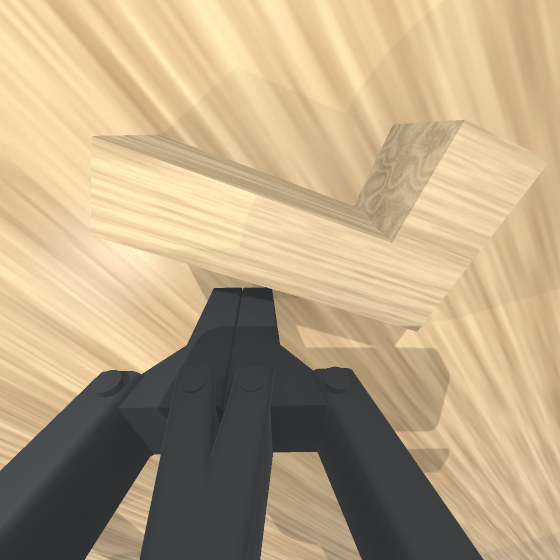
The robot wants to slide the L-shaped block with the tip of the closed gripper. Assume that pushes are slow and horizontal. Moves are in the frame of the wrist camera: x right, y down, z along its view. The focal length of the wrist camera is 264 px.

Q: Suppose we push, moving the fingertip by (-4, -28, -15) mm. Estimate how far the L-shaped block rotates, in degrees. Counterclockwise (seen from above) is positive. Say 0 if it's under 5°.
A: -30
